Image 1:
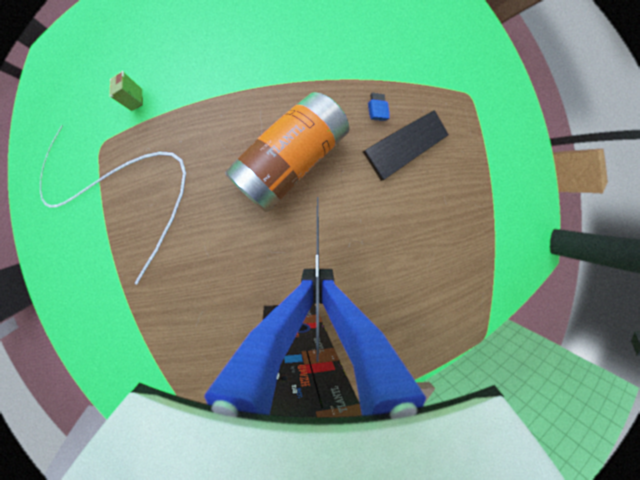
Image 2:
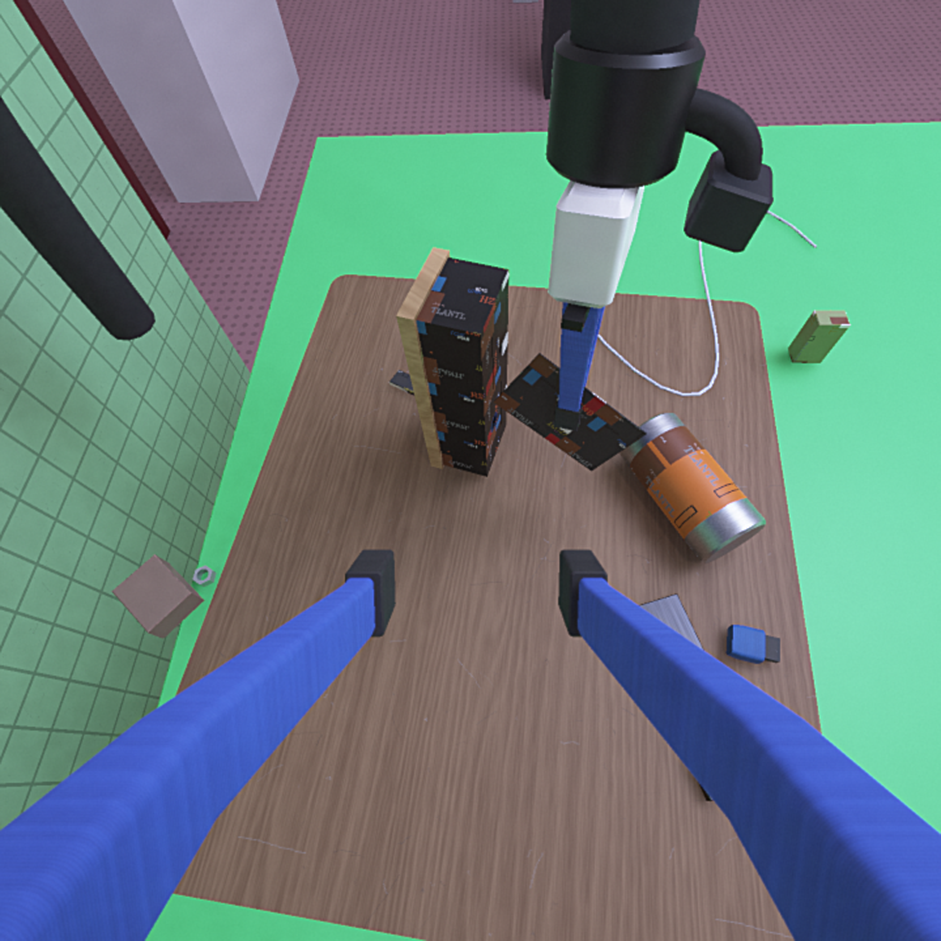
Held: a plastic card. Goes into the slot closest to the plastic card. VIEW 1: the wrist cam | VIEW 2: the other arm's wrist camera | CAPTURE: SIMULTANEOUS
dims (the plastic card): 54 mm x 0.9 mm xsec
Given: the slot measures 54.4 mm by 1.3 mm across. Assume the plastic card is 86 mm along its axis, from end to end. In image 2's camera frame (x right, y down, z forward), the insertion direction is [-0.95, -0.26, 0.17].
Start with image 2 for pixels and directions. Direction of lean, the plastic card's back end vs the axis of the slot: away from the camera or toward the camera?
Away
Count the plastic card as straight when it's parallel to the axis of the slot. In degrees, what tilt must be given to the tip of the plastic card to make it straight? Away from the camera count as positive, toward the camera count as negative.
+20°
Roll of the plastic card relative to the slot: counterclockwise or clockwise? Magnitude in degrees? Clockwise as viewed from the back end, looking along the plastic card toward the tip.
Clockwise, 11°
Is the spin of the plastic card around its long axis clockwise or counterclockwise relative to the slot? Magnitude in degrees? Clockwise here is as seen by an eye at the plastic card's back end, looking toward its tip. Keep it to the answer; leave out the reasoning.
Clockwise, 11°
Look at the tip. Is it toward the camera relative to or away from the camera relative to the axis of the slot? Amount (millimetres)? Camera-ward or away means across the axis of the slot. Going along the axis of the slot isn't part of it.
Toward, 0.8 mm
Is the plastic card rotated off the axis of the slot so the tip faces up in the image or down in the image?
Up
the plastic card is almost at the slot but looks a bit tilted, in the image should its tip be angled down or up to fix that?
its tip should be angled down.
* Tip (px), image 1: [317, 354]
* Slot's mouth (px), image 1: [313, 375]
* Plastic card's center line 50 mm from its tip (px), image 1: [317, 271]
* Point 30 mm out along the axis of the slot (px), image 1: [312, 335]
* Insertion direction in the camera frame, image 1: [0.01, 0.99, 0.14]
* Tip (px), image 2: [514, 378]
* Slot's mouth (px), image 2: [492, 367]
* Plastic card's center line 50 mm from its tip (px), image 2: [576, 423]
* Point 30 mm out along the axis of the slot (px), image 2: [538, 378]
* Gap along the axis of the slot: 15.6 mm
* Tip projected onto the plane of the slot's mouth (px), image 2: [491, 373]
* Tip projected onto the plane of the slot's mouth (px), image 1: [318, 373]
